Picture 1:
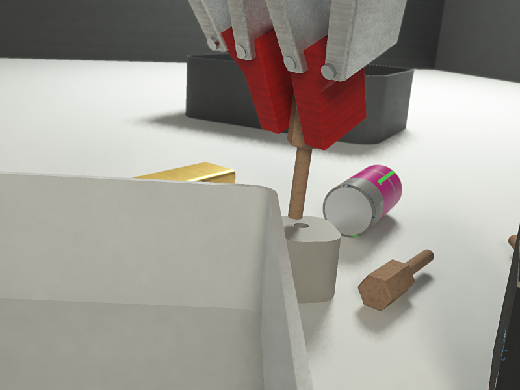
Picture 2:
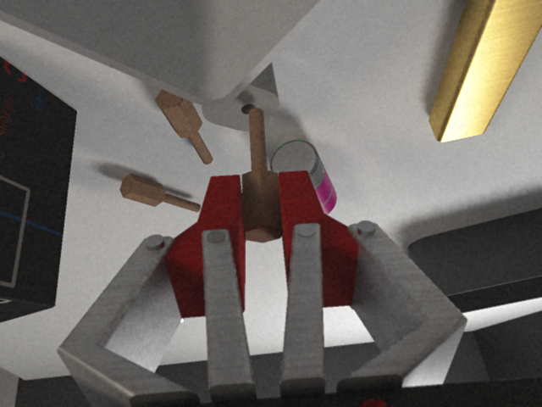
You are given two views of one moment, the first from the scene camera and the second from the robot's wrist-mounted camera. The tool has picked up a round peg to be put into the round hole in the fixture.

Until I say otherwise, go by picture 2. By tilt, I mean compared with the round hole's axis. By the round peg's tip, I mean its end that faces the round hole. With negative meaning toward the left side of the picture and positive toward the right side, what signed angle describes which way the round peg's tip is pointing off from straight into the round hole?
+4°
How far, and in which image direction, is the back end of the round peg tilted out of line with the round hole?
4° to the left
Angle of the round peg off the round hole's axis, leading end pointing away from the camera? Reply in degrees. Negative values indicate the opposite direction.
0
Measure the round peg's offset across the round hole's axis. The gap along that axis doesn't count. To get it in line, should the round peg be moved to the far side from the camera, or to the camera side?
To the far side from the camera, 1 mm.
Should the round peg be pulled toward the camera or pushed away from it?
pushed
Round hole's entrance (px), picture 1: (301, 225)
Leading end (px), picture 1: (295, 216)
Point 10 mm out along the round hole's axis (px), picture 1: (303, 200)
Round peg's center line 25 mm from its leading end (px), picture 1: (304, 153)
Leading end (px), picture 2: (256, 112)
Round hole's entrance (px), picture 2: (248, 109)
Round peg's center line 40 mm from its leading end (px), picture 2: (261, 209)
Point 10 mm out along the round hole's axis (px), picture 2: (251, 130)
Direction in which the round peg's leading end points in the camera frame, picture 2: [-0.07, -0.88, 0.46]
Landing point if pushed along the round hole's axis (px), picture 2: (255, 106)
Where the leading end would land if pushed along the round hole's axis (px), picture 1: (294, 224)
